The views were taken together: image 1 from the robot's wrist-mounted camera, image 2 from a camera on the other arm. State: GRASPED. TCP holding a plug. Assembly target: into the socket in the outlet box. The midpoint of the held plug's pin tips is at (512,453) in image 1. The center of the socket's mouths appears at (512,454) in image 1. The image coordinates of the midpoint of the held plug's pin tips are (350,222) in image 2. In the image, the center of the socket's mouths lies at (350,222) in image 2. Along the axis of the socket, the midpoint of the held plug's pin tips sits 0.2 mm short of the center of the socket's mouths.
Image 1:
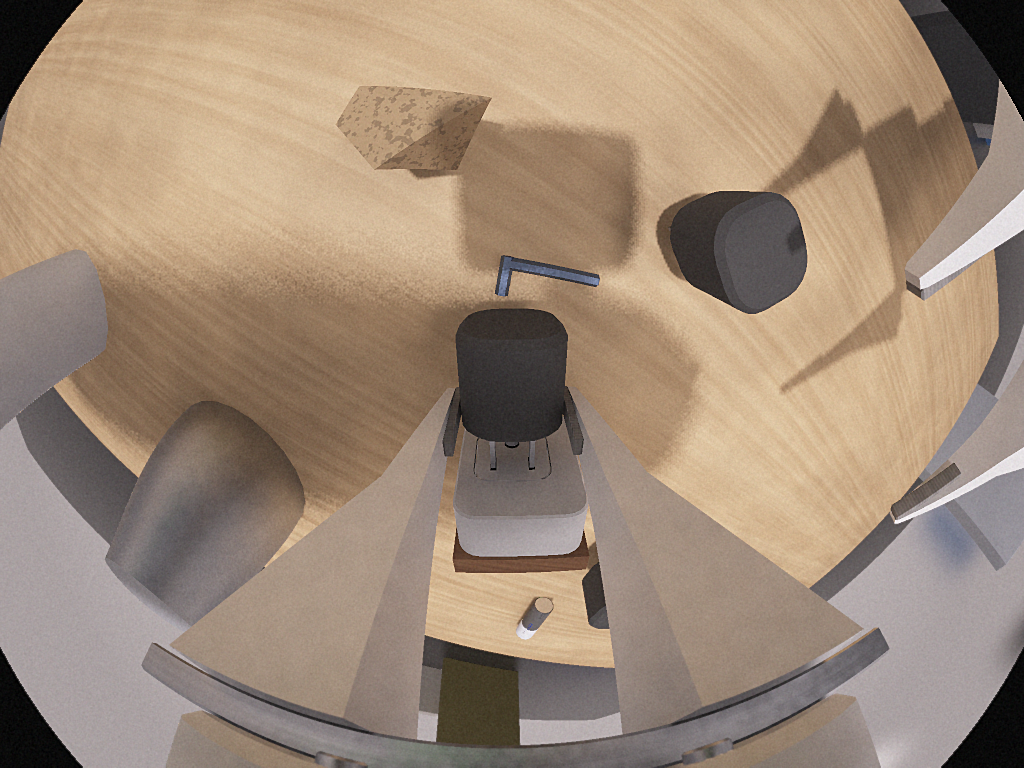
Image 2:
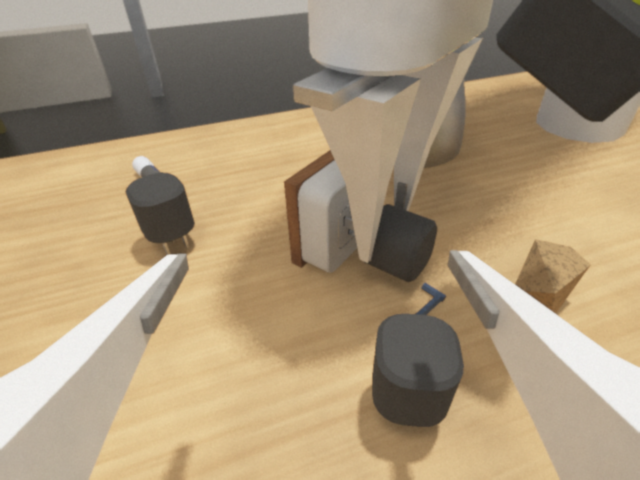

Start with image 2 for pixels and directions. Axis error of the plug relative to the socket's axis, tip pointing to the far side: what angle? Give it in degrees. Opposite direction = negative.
0.0
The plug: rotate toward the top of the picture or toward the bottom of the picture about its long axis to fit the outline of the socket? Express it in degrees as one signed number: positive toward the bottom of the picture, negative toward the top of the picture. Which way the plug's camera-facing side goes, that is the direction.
0.0
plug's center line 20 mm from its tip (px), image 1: (511,403)
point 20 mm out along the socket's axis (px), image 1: (511,404)
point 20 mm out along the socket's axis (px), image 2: (380,234)
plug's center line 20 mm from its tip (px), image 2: (380,235)
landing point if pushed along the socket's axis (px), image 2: (350,222)
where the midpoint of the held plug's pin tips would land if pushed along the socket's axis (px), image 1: (512,453)
